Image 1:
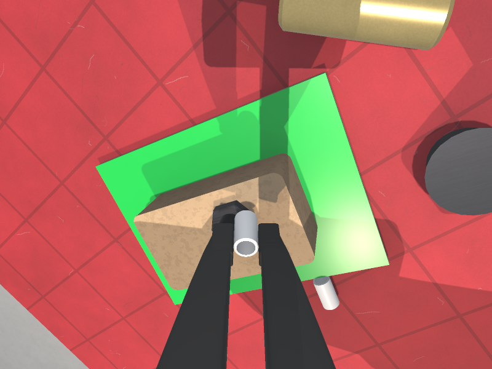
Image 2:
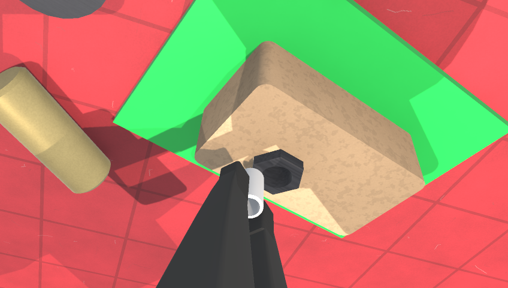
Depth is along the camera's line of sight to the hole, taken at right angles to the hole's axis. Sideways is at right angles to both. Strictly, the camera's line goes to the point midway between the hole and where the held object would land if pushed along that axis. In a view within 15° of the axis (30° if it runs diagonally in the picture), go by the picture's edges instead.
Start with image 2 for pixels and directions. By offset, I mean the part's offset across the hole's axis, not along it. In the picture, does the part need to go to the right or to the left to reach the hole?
It needs to go to the right.
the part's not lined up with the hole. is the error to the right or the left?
to the left
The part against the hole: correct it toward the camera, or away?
away
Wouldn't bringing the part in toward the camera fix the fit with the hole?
No
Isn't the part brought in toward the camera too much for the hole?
Yes
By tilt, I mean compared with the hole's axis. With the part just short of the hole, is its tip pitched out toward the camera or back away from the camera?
Back away from the camera
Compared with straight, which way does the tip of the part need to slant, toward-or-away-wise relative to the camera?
Toward the camera
